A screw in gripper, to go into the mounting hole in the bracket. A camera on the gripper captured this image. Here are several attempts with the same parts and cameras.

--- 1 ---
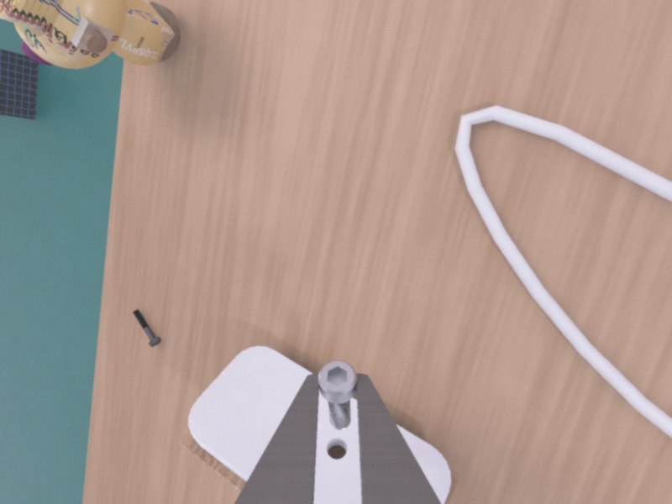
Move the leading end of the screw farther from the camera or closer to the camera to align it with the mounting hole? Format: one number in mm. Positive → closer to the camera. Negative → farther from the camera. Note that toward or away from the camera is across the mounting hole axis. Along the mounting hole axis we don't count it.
0.7

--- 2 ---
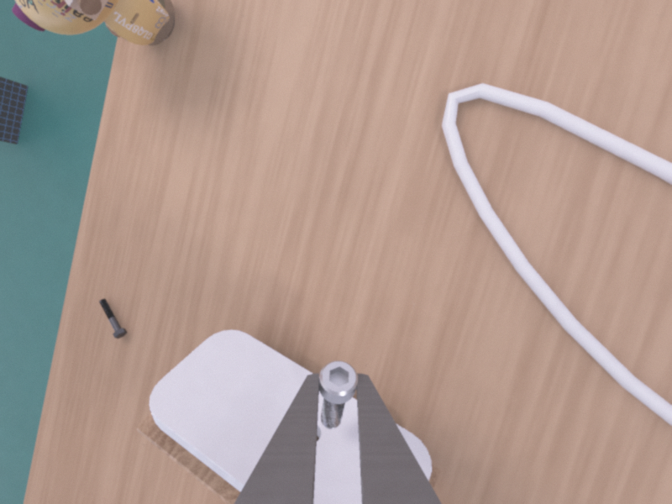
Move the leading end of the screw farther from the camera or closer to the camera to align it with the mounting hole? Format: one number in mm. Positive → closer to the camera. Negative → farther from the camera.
0.8

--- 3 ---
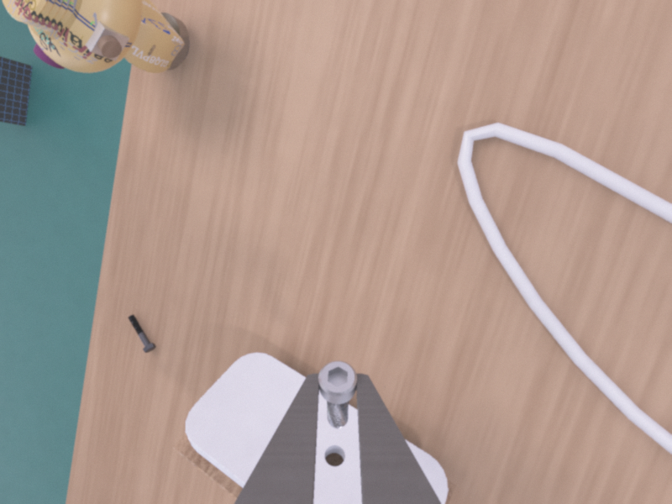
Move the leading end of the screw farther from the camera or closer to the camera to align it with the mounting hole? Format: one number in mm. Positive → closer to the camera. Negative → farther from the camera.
2.2

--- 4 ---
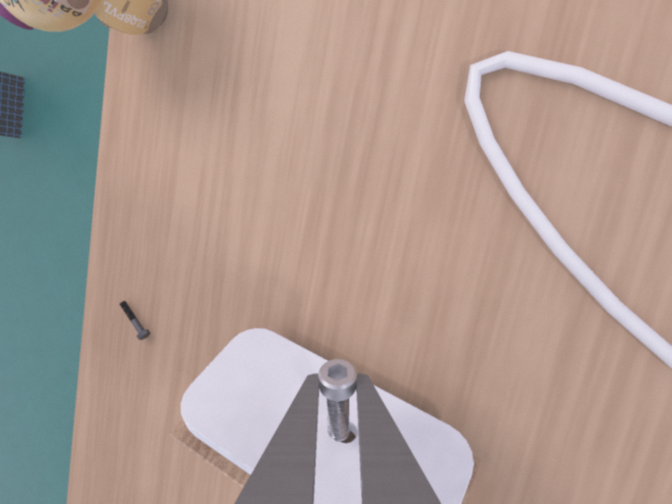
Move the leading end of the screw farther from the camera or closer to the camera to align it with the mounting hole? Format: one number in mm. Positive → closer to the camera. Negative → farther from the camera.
-2.9

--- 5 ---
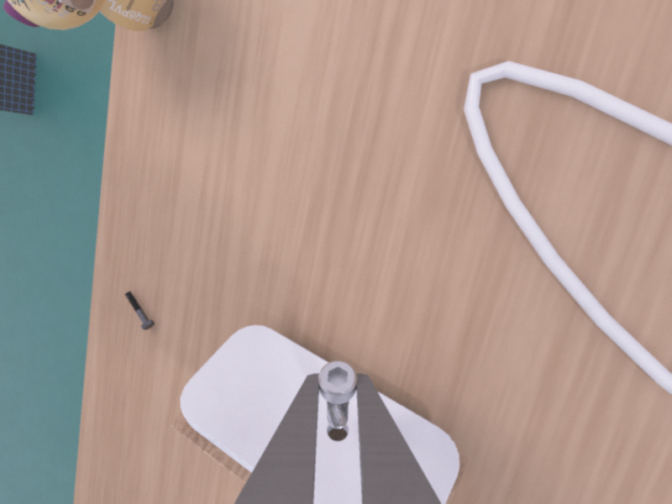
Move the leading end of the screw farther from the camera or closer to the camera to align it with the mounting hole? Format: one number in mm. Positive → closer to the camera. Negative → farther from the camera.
0.0

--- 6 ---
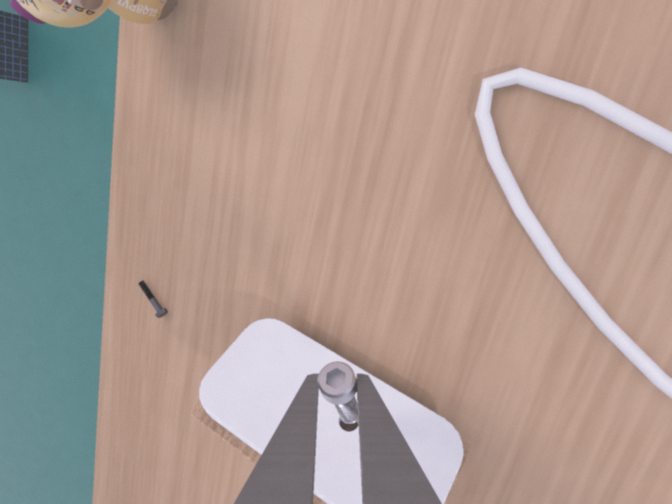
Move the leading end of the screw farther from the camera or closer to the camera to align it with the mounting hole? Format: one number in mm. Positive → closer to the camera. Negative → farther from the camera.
-3.7

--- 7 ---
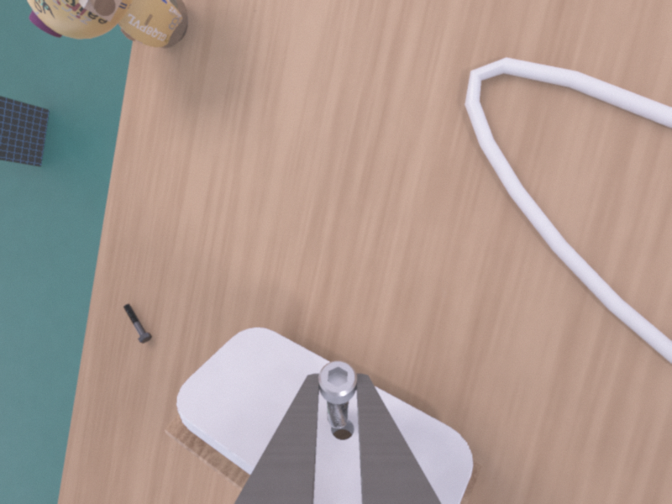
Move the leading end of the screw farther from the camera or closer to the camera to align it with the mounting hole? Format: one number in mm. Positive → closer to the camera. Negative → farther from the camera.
3.2

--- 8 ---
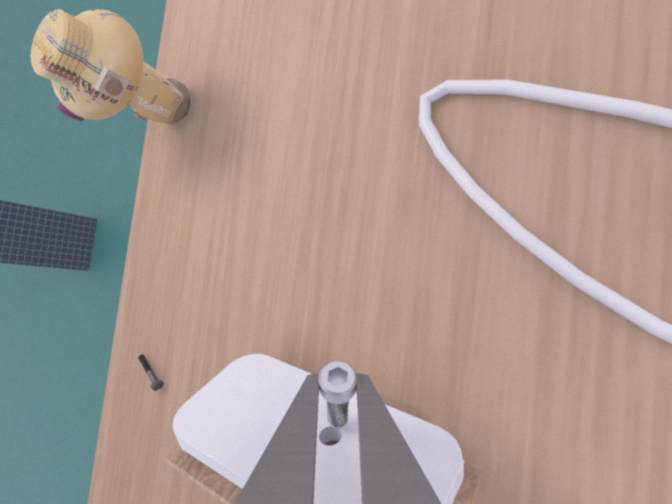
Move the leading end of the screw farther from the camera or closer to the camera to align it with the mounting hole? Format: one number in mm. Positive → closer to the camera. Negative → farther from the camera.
3.4
